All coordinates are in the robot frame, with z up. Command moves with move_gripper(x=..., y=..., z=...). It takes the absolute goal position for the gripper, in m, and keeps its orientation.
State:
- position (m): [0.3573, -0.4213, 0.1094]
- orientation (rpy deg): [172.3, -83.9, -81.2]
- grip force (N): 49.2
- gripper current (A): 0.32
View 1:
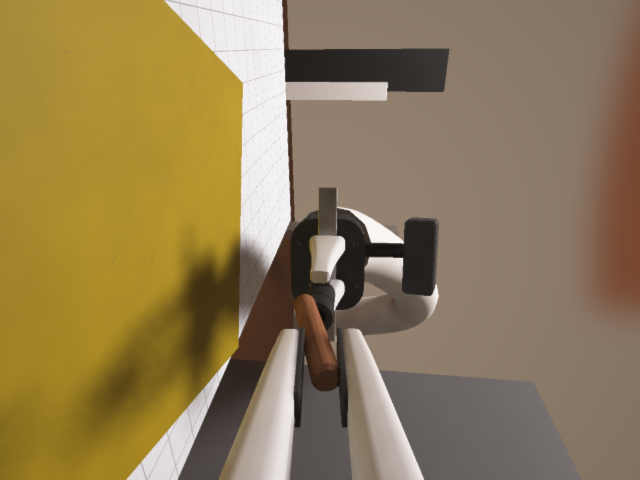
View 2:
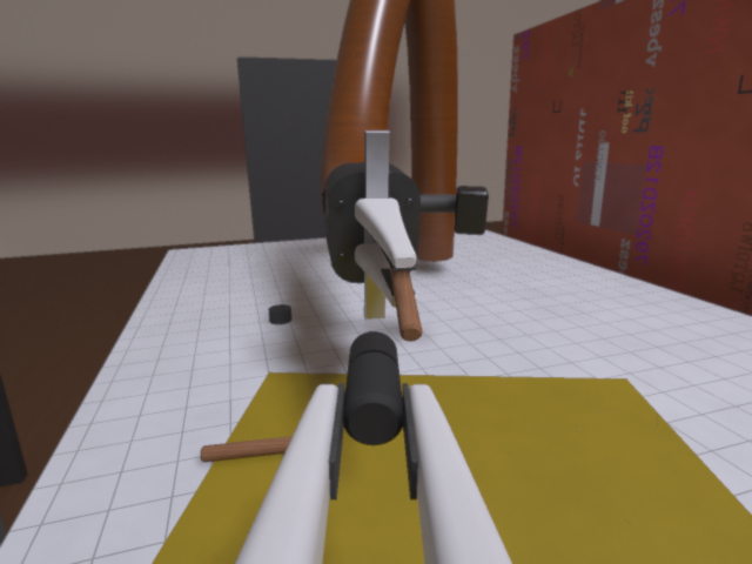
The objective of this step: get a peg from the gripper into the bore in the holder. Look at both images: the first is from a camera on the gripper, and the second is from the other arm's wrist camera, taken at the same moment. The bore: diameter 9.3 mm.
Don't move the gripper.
move_gripper(x=0.3573, y=-0.4213, z=0.1094)
